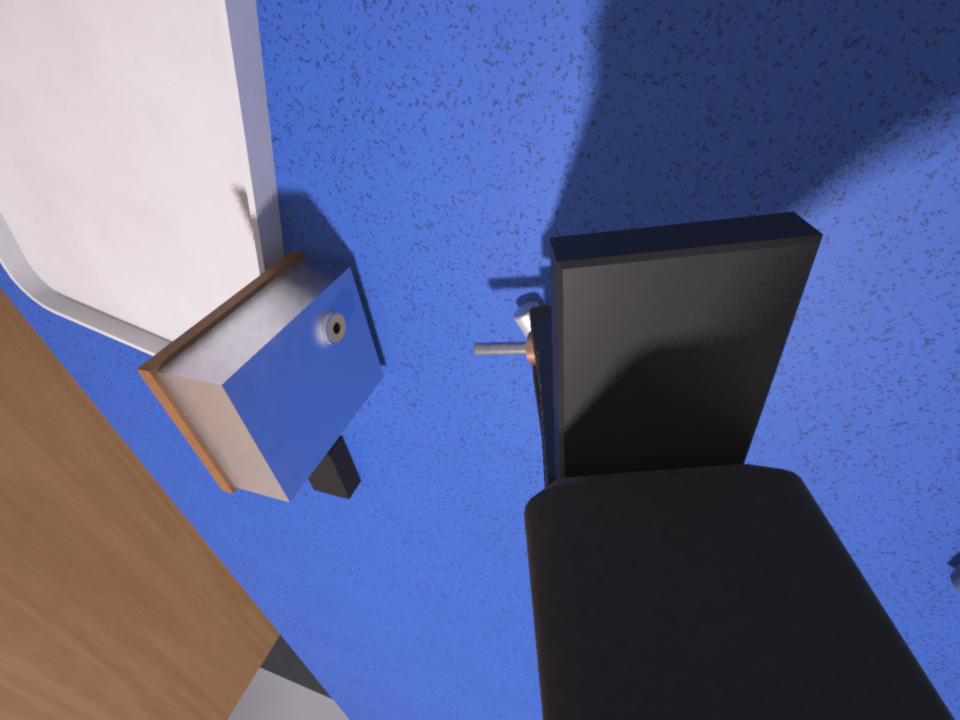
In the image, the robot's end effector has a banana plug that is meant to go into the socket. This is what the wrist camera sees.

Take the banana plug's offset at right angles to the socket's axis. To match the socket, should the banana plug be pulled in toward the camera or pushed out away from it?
Pushed out
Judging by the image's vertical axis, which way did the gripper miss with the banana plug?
Down
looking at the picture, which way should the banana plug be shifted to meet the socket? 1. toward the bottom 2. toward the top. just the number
2
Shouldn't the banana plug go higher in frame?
Yes
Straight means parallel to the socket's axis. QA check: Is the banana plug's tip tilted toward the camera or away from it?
The tip is tilted 4.6° away from the camera.
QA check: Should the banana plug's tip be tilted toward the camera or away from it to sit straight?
The tip should be tilted 4.6° toward the camera.
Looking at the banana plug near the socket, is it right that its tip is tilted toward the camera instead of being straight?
No
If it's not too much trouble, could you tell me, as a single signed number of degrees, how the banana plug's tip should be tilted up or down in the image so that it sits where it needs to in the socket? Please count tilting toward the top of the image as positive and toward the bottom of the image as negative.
+8.1°
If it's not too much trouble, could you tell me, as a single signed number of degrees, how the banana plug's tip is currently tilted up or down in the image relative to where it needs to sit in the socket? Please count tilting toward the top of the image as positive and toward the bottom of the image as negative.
-8.1°
